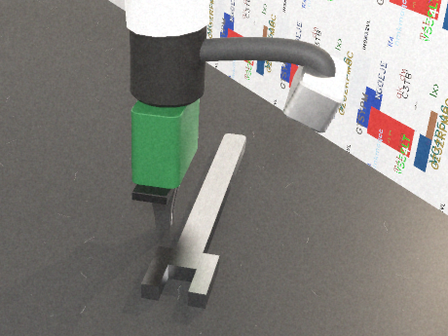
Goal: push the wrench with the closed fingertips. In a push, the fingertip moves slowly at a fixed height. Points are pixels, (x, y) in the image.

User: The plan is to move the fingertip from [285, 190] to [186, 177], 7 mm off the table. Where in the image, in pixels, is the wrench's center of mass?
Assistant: [206, 212]

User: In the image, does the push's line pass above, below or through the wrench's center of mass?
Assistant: Above it

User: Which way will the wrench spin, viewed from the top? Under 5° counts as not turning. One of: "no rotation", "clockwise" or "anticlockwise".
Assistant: anticlockwise
